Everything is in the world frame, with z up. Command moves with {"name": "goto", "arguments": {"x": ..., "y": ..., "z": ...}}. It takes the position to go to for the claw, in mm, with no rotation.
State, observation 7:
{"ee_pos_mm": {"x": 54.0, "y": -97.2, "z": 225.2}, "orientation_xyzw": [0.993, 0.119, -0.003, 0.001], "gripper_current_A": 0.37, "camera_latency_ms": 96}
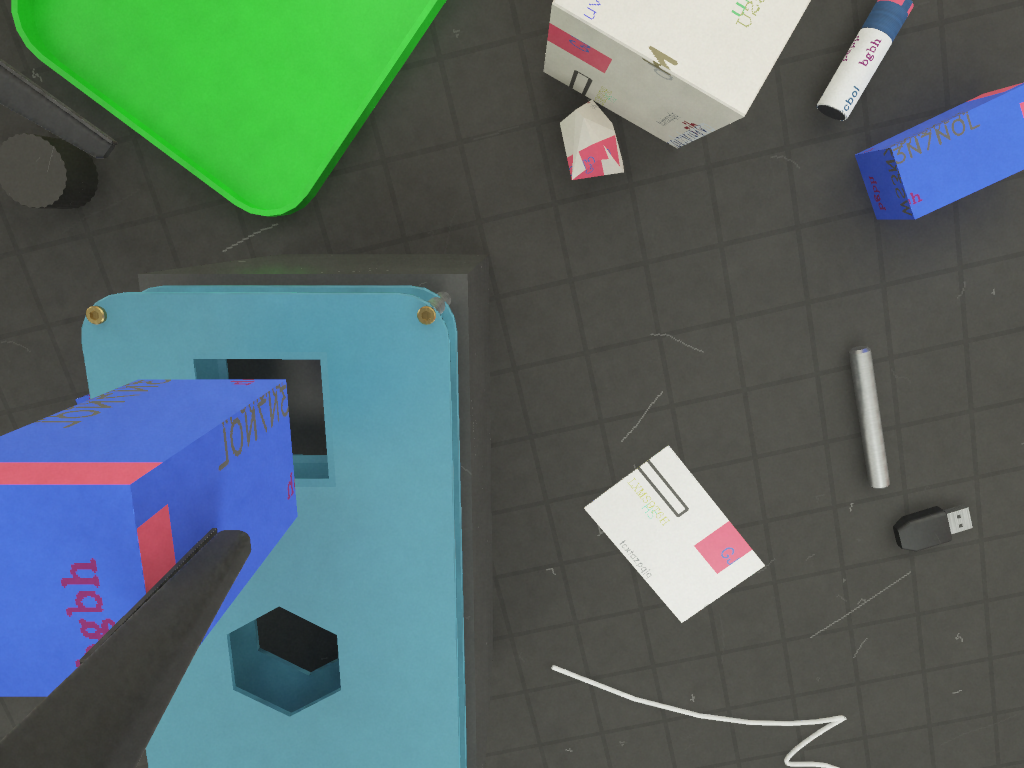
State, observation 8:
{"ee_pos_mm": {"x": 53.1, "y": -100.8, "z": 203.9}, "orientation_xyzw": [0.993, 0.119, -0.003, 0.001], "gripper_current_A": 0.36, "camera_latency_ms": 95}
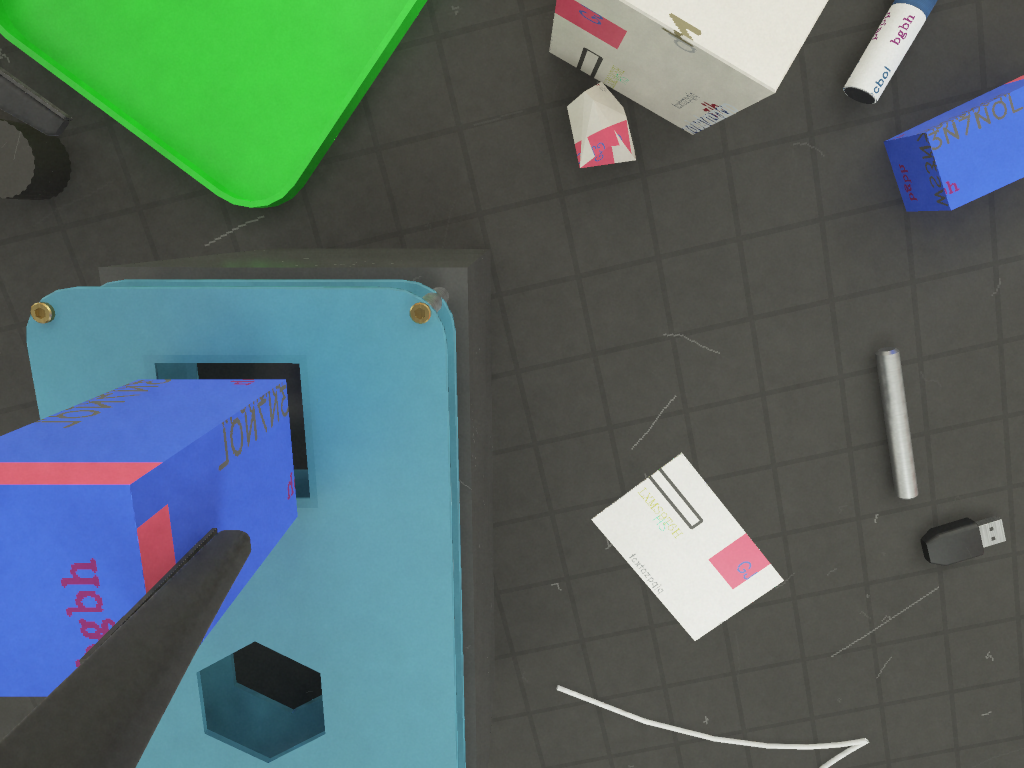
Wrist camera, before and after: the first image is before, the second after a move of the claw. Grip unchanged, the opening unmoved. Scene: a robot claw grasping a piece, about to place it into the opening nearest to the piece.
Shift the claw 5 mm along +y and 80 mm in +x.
{"name": "goto", "arguments": {"x": 133.1, "y": -95.8, "z": 203.9}}
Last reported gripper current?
0.36 A
